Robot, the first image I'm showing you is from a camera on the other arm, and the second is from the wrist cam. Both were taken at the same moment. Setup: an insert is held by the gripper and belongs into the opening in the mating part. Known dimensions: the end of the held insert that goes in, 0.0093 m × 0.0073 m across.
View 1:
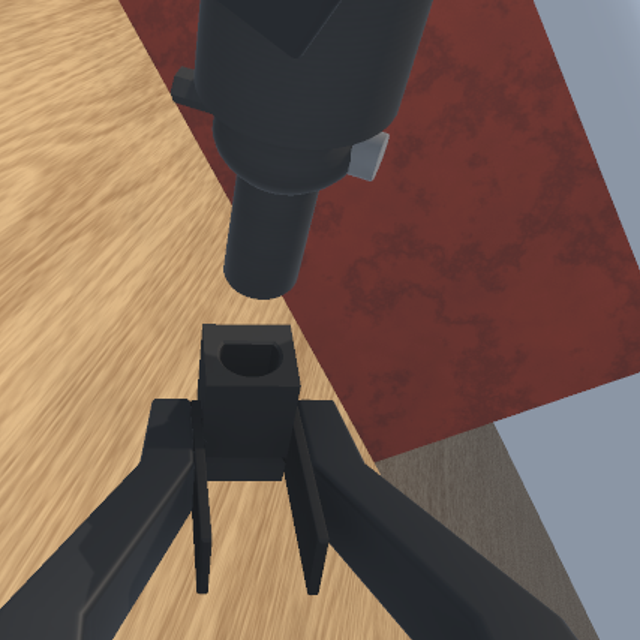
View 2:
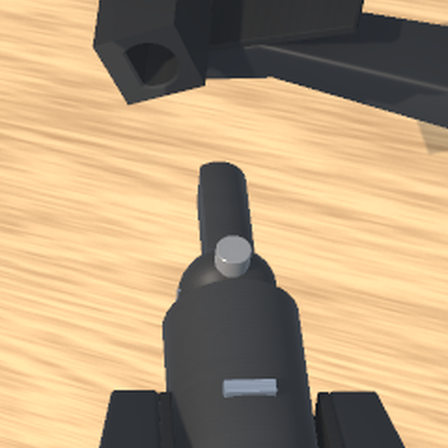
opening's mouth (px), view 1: (250, 354)
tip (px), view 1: (260, 273)
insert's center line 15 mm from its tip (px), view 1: (278, 177)
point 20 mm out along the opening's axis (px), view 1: (264, 246)
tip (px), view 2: (215, 182)
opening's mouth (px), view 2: (149, 66)
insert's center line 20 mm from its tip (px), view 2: (226, 287)
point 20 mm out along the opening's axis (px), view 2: (138, 163)
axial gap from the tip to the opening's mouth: 24.9 mm
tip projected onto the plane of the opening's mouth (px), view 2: (225, 57)
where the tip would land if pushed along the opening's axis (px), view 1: (241, 411)
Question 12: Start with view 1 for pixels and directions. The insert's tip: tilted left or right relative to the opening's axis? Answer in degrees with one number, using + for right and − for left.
-2
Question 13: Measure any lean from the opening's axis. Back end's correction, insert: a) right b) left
b
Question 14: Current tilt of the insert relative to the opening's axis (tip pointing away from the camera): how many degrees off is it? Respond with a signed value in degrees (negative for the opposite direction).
9
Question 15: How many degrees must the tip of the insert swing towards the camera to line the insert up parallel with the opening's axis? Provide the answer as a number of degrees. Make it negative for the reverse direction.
9
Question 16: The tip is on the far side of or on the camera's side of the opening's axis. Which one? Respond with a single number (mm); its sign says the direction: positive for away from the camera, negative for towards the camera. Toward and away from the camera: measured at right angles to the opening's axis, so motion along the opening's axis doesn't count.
-12.7
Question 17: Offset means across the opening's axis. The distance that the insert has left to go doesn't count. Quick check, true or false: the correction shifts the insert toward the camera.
False
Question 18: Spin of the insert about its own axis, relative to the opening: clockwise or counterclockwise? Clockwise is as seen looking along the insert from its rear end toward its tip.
clockwise
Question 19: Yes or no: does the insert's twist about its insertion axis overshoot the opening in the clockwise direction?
Yes
